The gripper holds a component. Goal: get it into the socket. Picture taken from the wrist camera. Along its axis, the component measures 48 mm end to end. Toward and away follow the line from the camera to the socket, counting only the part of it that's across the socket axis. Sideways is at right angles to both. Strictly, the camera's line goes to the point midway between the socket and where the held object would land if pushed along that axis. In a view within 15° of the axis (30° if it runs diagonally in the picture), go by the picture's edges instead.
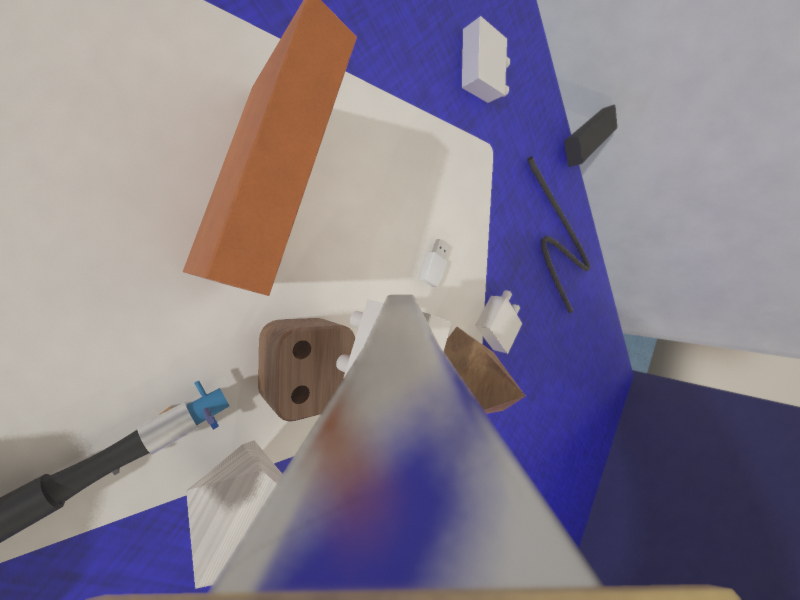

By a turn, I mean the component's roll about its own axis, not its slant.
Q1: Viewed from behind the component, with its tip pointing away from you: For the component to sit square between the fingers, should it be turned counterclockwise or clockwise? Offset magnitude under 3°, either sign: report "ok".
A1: counterclockwise

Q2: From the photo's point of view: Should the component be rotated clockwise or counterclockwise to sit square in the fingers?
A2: counterclockwise

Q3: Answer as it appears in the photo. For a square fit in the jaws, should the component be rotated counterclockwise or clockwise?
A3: counterclockwise
